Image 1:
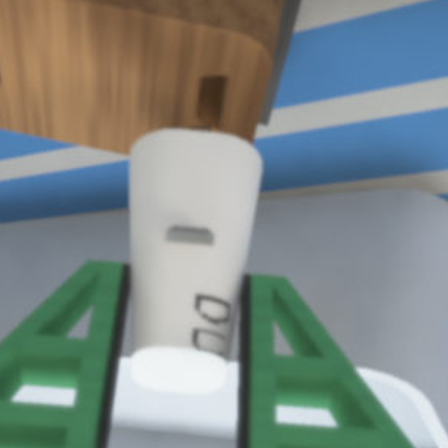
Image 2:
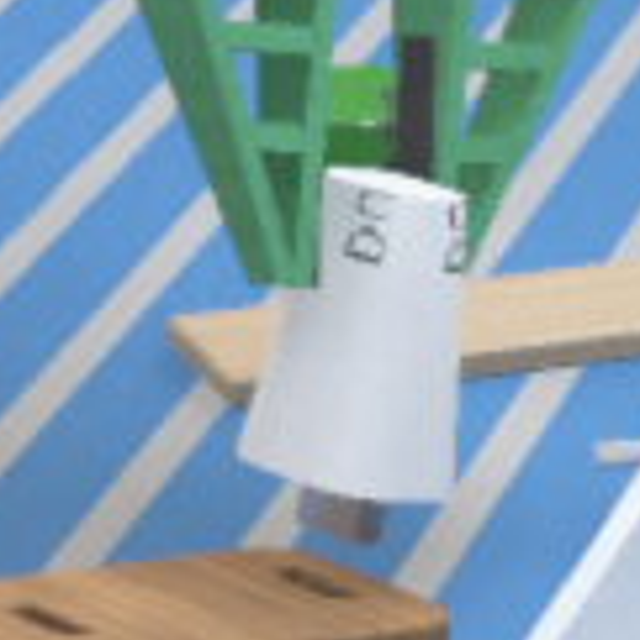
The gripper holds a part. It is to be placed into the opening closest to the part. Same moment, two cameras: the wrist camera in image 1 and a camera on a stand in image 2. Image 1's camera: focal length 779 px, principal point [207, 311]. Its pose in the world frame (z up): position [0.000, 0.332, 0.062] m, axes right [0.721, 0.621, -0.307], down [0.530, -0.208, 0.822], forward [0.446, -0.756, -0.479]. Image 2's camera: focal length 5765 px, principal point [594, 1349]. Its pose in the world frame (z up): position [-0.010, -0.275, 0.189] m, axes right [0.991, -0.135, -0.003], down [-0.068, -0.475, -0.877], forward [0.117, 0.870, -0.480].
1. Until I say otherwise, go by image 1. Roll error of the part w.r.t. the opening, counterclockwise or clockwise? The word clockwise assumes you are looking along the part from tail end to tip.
Counterclockwise
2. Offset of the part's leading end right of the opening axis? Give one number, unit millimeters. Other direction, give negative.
-0.4
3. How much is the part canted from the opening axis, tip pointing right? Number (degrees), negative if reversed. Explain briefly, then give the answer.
Tip at [197, 147]
30 mm back along its center line: [181, 339]
If it were straight, that would be at [155, 335]
The difference has a component of 26.8 px right
At about 8.21 px/mm, that's 26.8 / 8.21 = 3.3 mm
Its tail end leans asin(3.3 / 30) = 6° that way, so its tip points left
Answer: -6
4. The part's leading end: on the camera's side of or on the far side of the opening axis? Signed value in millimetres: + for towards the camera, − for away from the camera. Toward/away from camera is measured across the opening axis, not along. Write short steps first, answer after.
Image 1: tip at [197, 147], opening at [209, 103]
Image 2: tip at [333, 532], opening at [314, 583]
Let g be the gap along the axis, d the offset away from image 1's camera, and s the offset to the right in image 1
s ≈ -0.4 mm
In image 1 it looks 6.2 mm out along the axis: 0.73 g + 0.69 d = 6.2
In image 2 it looks 5.0 mm out along the axis: 0.96 g - 0.21 d + 0.17 s = 5.0
Solving: g = 5.9 mm, d = 2.8 mm
Answer: -2.8
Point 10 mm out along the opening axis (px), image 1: [197, 157]
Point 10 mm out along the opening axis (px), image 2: [323, 484]
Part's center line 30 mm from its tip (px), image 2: [388, 229]
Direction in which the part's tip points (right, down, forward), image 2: [-0.19, 0.93, 0.32]
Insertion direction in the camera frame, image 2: [-0.11, 0.91, 0.39]
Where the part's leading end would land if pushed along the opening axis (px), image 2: [328, 591]
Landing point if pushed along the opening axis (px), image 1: [204, 115]
